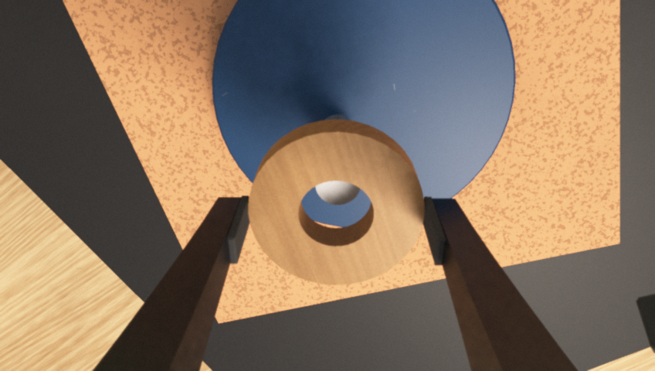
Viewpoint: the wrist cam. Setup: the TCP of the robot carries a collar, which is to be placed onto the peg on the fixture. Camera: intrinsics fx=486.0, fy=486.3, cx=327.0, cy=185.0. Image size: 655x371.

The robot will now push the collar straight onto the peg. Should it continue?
Yes. It's lined up and straight, so push it straight on.
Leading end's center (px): (336, 197)
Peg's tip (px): (337, 185)
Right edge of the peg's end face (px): (360, 185)
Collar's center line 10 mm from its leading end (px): (336, 214)
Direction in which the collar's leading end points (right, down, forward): [0.02, -0.45, 0.89]
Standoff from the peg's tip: 6.2 mm
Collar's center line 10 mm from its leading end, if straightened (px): (336, 214)
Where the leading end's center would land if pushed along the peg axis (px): (336, 188)
